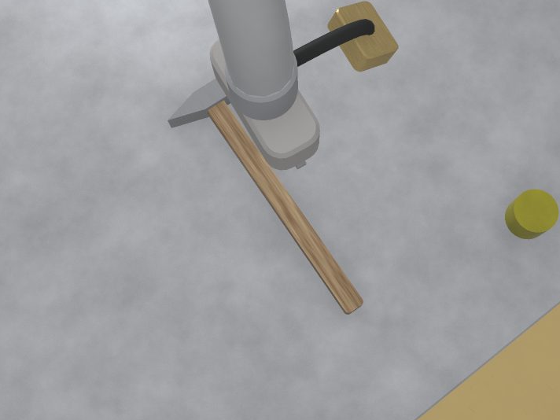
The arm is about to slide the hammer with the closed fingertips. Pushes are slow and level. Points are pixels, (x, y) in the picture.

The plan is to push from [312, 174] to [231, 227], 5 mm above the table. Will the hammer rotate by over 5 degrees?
Yes
